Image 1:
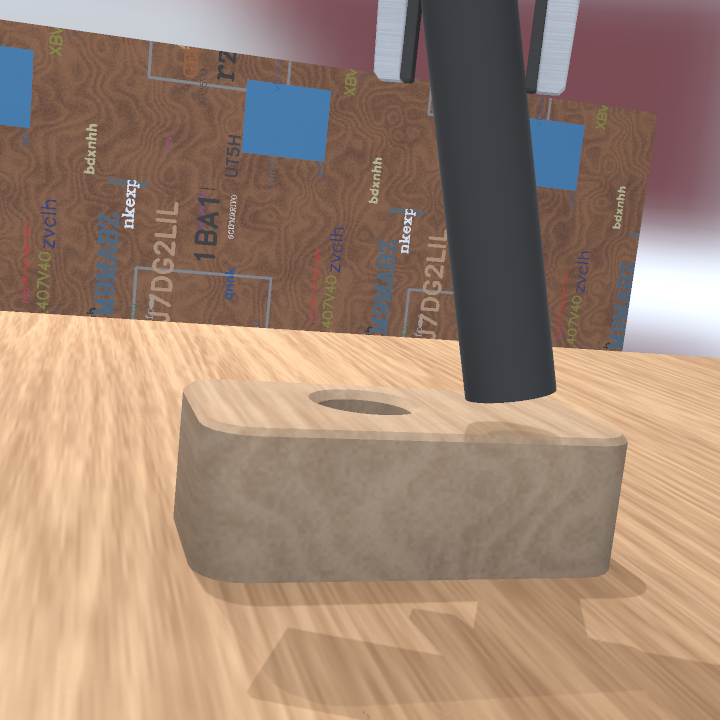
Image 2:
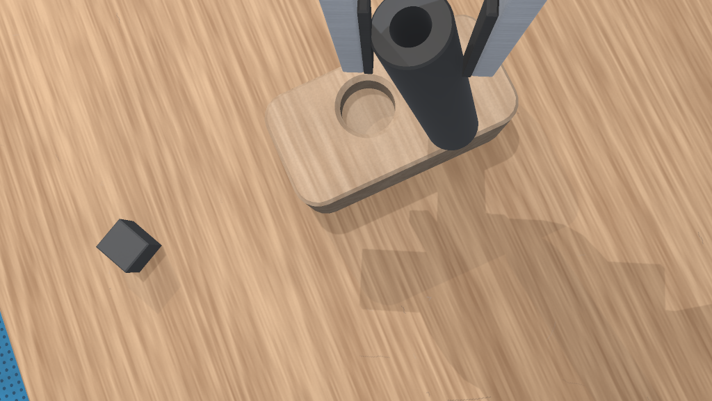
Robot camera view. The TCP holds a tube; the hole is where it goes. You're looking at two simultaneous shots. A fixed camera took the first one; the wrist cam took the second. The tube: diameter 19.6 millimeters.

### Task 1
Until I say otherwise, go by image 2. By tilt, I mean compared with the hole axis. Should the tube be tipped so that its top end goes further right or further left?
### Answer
right
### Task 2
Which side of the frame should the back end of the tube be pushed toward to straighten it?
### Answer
Right
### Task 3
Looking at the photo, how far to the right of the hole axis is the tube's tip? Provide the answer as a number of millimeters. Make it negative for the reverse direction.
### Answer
34
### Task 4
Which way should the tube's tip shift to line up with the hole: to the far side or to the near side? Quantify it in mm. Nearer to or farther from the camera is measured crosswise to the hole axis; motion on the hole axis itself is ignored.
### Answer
far side, 5 mm
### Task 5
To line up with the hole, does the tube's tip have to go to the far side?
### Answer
yes
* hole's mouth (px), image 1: [365, 401]
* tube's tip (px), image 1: [510, 393]
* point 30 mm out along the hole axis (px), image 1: [379, 272]
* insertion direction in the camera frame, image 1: [-0.10, 0.98, 0.16]
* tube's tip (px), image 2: [451, 125]
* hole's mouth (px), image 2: [367, 105]
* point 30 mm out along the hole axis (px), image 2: [364, 80]
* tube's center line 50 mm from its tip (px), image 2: [433, 81]
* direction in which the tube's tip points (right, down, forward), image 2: [0.28, 0.12, 0.95]
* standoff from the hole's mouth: 8 mm
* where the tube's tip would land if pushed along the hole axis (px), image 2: [449, 130]
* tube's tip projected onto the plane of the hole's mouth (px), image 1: [505, 429]
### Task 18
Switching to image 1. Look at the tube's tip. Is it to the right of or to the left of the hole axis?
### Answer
right
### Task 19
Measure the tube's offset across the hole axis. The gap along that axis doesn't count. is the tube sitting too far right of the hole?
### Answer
yes
